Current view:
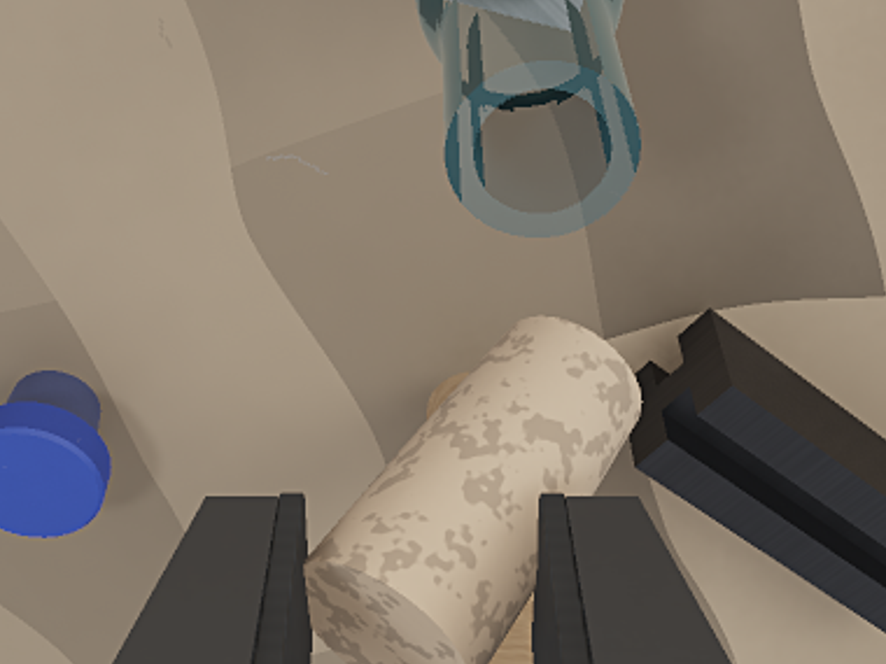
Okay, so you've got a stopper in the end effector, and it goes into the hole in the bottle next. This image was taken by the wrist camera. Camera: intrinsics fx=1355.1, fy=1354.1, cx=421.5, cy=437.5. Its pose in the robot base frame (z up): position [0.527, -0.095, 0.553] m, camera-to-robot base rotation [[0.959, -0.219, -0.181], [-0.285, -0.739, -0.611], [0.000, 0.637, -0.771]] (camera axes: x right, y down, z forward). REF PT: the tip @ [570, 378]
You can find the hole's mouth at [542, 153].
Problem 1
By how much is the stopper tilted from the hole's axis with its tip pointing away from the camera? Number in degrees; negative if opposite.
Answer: -5

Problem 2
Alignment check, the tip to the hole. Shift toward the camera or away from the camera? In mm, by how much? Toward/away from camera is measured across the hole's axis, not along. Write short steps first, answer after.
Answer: Tip at [570, 378], hole at [542, 153]
Gap along the axis ≈ 46.8 mm
Pushed straight in, it lands at [535, 132]
Its miss has a component of 21.7 px toward the camera
Scale that way ≈ 7.85 px/mm
Offset = 21.7 / 7.85 = 2.8 mm
Answer: 2.8 mm away

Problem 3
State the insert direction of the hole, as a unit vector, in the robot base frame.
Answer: [0.00, 0.00, -1.00]

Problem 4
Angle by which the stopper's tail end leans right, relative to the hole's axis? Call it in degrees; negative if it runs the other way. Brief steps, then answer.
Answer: Tip at [570, 378]
30 mm back along its center line: [384, 629]
If it were straight, that would be at [605, 633]
The difference has a component of 224.8 px left
At about 13.57 px/mm, that's 224.8 / 13.57 = 16.6 mm
Its tail end leans asin(16.6 / 30) = 34° that way, so its tip points right
Answer: -34

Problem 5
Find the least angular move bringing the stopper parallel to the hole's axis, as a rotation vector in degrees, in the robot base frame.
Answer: [-1, 34, 0]
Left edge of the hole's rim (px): [474, 164]
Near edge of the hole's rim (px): [533, 90]
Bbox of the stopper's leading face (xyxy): [502, 316, 641, 437]
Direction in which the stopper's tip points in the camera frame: [0.53, -0.66, 0.53]
